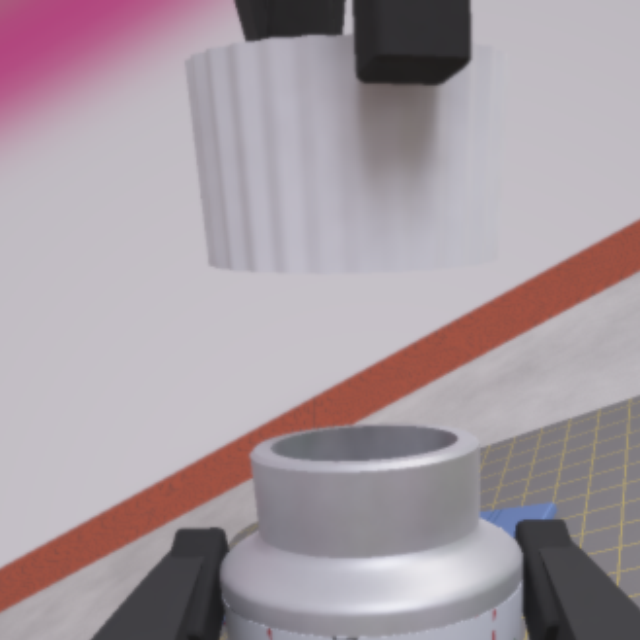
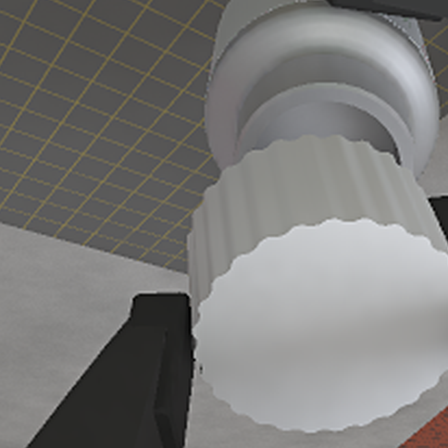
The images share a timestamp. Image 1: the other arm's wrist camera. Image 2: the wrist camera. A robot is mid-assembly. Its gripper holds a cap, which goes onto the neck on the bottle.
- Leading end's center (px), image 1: [353, 259]
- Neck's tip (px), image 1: [364, 441]
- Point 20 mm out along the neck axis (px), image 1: [356, 304]
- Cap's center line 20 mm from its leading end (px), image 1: [348, 95]
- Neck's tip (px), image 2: [326, 172]
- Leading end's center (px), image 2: [312, 247]
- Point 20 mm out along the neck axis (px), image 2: [329, 231]
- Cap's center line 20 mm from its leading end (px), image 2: [331, 323]
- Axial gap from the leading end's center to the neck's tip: 26 mm
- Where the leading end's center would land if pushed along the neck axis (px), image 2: [310, 169]
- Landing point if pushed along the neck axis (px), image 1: [363, 438]
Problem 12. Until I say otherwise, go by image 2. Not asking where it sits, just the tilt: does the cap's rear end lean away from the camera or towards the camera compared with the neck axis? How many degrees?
0°
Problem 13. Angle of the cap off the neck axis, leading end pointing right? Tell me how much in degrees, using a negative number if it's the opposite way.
-7
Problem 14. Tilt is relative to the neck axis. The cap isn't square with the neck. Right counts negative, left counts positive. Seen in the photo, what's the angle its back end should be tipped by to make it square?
7°
